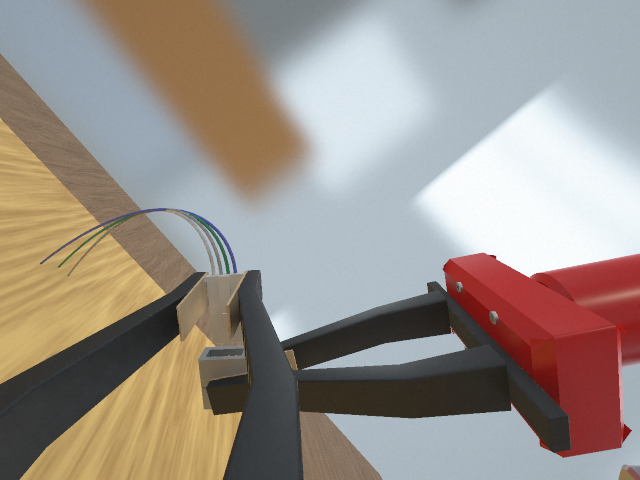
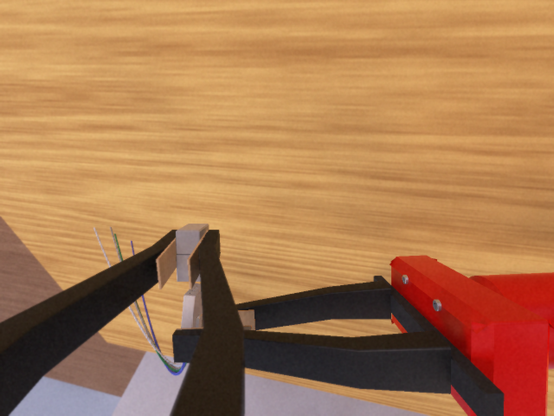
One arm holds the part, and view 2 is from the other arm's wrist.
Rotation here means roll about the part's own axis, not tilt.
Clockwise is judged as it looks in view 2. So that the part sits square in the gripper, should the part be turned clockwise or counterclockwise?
counterclockwise
